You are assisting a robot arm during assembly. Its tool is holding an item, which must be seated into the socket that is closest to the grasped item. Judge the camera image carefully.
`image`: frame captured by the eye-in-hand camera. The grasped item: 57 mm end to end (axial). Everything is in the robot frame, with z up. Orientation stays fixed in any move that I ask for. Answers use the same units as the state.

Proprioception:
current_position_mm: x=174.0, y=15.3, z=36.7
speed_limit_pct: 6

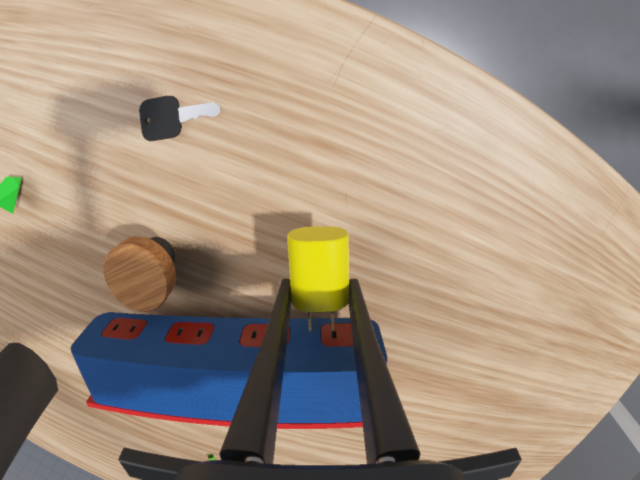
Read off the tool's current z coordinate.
36.7
